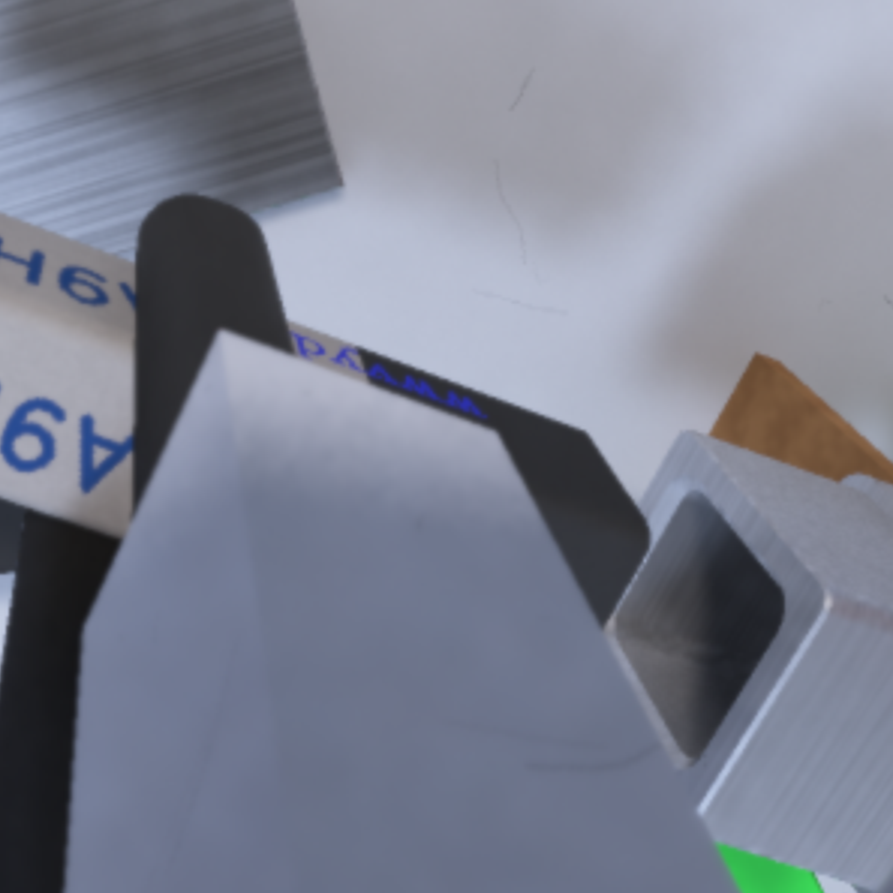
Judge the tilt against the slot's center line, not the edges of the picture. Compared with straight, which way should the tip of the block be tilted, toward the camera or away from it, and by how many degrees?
Away from the camera, 2°
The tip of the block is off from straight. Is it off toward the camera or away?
toward
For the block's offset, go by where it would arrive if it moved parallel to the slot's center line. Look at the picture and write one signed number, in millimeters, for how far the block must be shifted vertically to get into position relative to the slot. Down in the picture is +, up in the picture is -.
+2.2 mm
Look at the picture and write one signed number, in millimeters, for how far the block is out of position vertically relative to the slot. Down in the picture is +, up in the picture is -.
-2.2 mm
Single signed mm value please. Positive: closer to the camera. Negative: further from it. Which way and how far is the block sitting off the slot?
3.6
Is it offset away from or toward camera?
Toward
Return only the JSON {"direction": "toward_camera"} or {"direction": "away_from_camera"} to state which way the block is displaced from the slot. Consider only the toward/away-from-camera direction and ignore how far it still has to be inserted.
{"direction": "toward_camera"}
